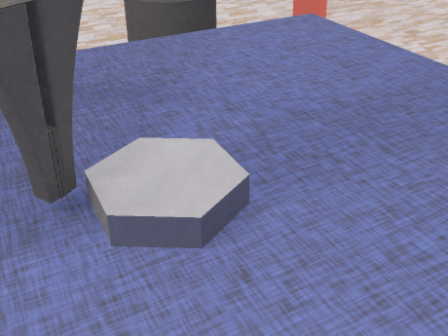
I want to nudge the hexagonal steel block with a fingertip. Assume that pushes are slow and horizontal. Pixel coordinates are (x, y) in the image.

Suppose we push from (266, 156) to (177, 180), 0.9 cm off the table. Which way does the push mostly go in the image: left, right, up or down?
left

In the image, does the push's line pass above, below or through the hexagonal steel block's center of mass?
Through it

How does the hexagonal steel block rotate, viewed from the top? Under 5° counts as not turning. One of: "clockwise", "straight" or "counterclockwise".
straight
